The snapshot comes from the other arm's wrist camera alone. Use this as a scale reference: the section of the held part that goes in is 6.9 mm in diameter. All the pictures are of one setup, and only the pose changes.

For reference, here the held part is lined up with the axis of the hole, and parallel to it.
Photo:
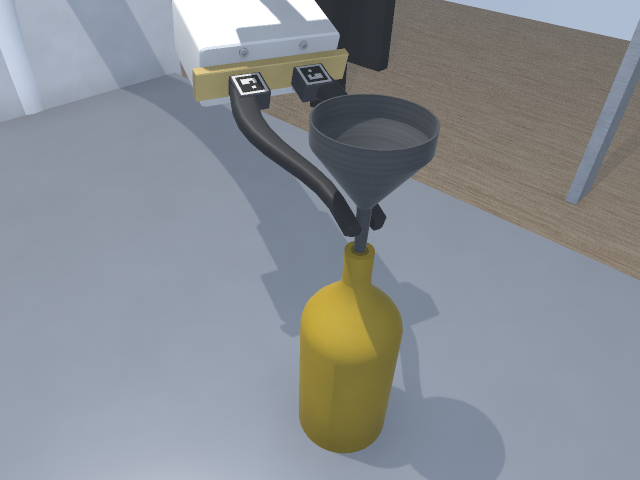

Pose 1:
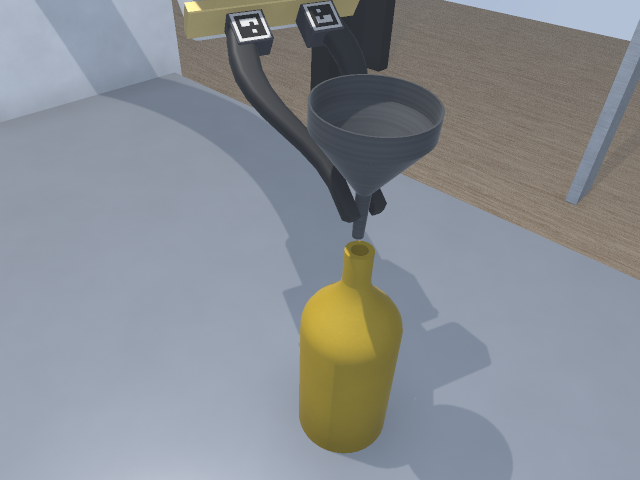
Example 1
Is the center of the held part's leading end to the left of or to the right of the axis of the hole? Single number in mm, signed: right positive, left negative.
-2

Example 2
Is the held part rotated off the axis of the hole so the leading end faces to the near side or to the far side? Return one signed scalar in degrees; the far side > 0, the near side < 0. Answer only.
+3
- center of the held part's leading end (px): (357, 235)
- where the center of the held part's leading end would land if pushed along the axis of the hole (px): (356, 251)
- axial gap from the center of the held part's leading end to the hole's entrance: 9 mm

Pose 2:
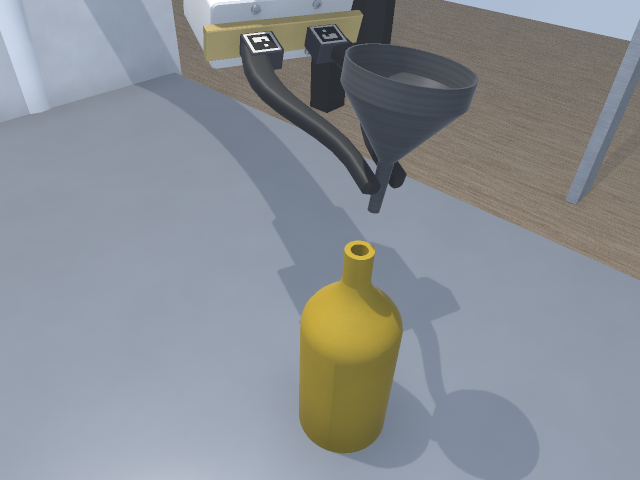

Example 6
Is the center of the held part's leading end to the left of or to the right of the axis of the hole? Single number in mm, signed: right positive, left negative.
+4

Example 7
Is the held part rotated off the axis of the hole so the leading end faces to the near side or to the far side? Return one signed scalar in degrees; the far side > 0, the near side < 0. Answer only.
-3
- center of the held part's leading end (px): (373, 210)
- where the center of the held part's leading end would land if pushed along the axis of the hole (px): (369, 245)
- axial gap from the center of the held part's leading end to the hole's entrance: 20 mm
